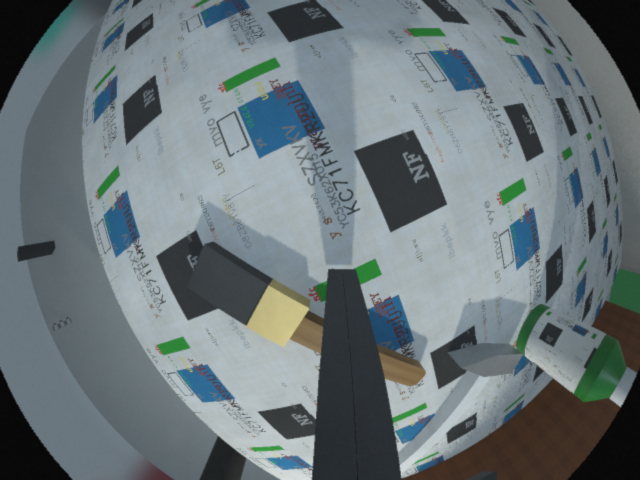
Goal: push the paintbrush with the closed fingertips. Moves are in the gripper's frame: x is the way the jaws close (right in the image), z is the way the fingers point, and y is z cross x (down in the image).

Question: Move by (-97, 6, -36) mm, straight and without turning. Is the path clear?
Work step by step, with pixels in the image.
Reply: Path of the gripper's tip: (340, 274) to (168, 321)
Height above the table: 7 mm to 34 mm
After 19 mm, a finger hits the paintbrush at (293, 300).
Answer: No
